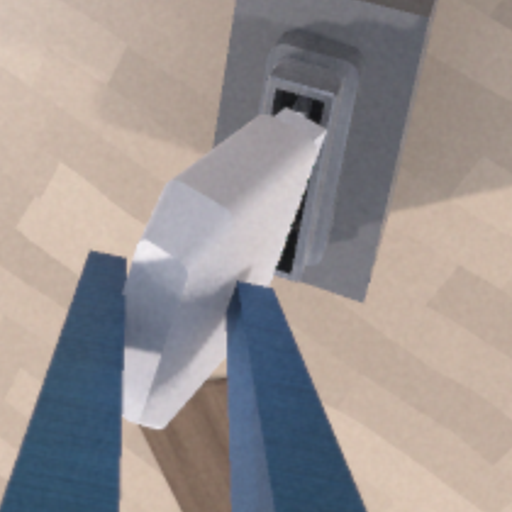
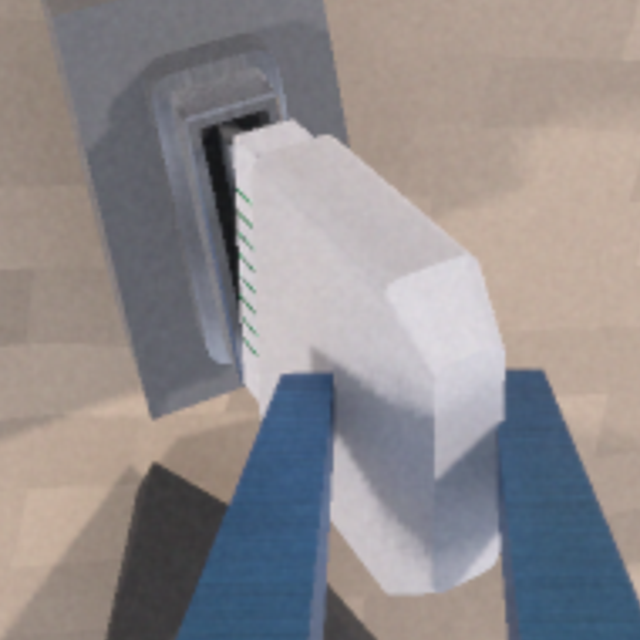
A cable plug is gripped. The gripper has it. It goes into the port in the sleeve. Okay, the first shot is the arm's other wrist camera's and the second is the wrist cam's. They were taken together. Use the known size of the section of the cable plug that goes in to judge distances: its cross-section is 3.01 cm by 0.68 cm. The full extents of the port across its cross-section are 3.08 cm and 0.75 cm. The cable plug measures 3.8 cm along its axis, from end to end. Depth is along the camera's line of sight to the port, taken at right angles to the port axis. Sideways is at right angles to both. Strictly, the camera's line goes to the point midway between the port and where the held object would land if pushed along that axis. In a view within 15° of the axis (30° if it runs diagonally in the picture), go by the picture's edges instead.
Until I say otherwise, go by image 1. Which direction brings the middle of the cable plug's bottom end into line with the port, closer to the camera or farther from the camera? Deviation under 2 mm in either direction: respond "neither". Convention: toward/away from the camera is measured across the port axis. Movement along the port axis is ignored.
neither
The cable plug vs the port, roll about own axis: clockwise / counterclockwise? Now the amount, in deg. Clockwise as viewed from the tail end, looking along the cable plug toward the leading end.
7° clockwise
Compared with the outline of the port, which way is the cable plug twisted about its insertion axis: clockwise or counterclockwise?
It's twisted clockwise.
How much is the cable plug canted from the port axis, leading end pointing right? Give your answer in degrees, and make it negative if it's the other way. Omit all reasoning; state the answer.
12
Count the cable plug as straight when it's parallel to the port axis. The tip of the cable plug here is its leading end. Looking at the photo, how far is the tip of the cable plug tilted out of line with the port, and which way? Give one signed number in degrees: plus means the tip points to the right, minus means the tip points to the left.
12°
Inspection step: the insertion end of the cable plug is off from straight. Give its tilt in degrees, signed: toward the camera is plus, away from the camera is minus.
-2°
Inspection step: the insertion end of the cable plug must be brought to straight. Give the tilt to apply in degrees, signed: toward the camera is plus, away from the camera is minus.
2°
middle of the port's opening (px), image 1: (283, 183)
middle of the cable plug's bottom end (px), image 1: (275, 204)
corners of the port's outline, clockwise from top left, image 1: (275, 87), (325, 101), (291, 274), (245, 259)
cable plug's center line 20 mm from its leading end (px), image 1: (212, 264)
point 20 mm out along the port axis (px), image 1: (246, 260)
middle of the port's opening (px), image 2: (259, 244)
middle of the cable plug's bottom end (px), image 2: (267, 253)
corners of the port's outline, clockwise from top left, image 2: (199, 128), (267, 108), (315, 350), (252, 373)
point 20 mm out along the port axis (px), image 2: (312, 343)
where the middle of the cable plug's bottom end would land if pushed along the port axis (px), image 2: (257, 235)
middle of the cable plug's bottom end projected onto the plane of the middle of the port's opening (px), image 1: (282, 189)
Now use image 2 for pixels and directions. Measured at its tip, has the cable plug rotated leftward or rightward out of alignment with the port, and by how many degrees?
Leftward, 9°
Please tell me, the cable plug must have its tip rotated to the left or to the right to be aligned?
To the right.
